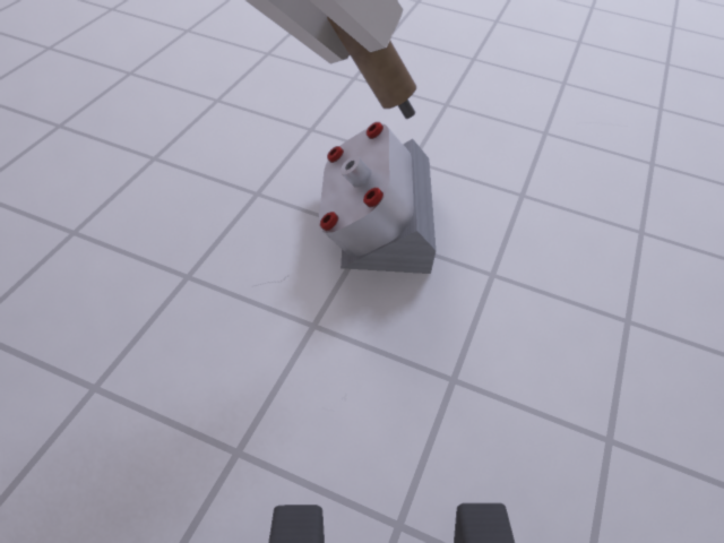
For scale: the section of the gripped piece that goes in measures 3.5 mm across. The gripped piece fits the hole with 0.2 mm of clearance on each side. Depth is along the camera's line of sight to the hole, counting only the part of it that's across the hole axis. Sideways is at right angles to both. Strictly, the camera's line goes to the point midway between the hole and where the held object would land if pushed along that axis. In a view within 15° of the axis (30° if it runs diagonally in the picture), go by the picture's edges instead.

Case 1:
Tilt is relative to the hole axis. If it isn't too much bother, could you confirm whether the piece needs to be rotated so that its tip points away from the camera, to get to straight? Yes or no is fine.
Yes
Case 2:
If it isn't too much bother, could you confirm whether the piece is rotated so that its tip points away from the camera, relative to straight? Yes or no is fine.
No
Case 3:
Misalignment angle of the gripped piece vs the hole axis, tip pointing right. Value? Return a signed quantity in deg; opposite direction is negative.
-8
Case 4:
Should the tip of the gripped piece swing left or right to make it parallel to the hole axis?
Right
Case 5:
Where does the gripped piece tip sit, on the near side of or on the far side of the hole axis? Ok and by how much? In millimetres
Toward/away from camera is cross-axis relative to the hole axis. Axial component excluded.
Near side, 18 mm
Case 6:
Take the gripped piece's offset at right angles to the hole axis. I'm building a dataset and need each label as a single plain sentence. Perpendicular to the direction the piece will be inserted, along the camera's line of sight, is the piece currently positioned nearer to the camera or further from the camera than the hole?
It is positioned nearer to the camera.
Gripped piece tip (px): (410, 115)
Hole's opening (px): (349, 165)
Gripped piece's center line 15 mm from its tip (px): (383, 69)
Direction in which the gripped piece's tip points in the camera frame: [0.52, 0.68, 0.52]
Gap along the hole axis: 8 mm
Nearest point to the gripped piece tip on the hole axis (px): (333, 147)
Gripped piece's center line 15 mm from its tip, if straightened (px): (379, 76)
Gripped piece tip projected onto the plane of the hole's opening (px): (426, 135)
